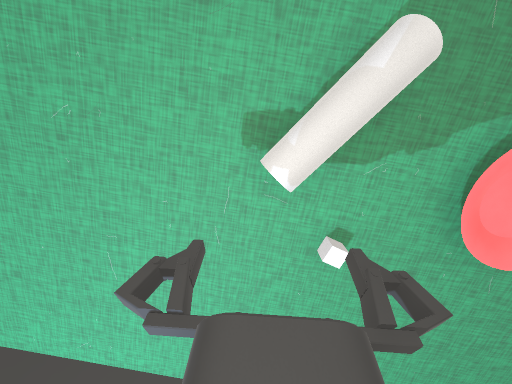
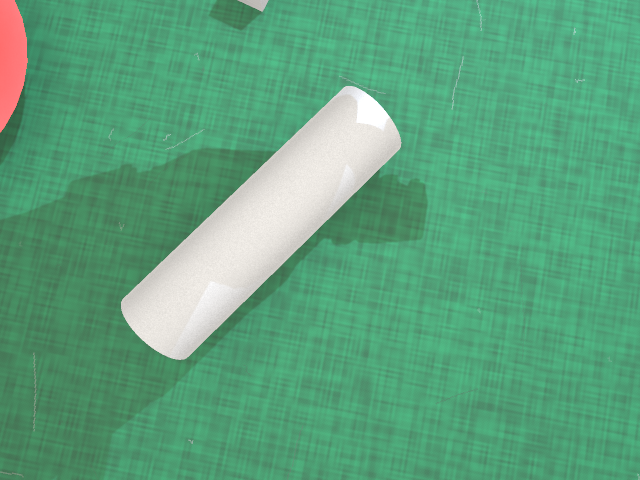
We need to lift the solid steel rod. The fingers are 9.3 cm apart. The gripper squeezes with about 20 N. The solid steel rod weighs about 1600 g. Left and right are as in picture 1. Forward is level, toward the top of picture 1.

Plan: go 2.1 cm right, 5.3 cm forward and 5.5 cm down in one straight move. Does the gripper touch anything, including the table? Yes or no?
No
